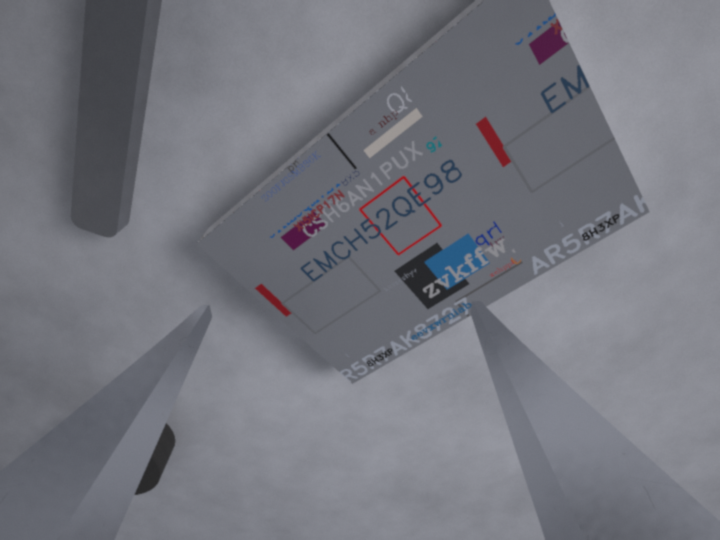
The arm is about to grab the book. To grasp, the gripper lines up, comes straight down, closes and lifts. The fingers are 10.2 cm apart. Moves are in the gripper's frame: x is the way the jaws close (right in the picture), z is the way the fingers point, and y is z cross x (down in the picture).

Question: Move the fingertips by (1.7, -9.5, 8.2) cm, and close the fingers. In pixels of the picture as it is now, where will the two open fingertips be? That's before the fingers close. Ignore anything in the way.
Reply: (263, 28) and (492, 22)

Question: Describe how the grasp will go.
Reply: A finger hits the book on the way in.
